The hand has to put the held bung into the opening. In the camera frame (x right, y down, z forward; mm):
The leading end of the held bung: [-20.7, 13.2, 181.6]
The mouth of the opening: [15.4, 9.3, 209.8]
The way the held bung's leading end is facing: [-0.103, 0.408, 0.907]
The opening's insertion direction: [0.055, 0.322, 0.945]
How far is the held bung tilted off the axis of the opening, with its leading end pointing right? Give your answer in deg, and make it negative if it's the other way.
-9
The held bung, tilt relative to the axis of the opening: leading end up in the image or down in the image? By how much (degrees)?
down, 5 degrees
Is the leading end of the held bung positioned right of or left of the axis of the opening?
left
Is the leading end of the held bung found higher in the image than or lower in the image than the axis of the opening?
lower
